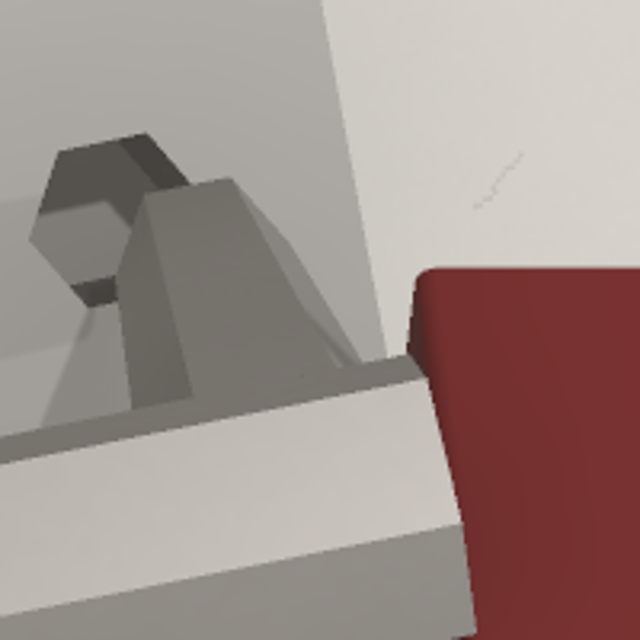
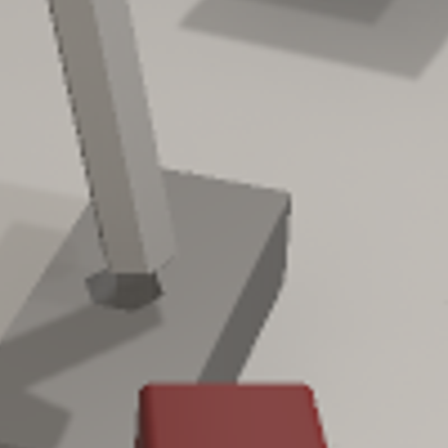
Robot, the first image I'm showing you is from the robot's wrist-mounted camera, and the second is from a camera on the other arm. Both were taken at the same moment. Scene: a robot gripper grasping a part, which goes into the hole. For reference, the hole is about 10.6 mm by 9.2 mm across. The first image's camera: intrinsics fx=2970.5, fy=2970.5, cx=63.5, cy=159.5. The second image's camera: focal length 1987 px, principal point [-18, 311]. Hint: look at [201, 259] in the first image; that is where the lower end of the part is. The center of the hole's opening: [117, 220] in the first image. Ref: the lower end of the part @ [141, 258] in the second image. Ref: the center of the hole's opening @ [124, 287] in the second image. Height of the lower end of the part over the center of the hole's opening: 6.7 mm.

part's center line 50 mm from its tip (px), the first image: [261, 425]
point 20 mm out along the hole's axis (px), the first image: [203, 247]
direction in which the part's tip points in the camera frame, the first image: [0.00, -0.10, 1.00]
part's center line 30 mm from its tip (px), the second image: [95, 41]
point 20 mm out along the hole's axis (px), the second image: [126, 153]
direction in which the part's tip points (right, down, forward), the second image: [0.22, 0.83, 0.52]
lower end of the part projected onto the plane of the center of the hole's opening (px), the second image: [139, 302]
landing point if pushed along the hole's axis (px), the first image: [173, 249]
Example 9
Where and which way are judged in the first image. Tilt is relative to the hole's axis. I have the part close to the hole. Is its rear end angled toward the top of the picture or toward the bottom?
Bottom
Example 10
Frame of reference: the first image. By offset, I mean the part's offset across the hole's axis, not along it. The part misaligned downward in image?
Yes
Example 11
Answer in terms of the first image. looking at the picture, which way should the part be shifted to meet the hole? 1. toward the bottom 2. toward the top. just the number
2
